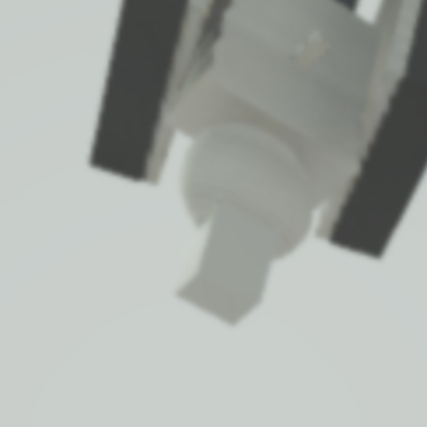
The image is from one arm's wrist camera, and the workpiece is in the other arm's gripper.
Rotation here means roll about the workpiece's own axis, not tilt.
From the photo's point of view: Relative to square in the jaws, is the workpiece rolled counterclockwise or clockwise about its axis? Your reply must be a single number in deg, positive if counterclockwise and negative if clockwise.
-17.6
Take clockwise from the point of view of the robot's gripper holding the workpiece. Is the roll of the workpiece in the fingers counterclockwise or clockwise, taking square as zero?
counterclockwise
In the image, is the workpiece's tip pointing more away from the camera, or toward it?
toward
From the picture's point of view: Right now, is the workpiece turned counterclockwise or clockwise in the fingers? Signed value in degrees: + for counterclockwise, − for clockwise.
-17.6
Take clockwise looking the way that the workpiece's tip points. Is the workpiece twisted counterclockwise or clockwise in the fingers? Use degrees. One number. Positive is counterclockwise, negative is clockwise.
17.6
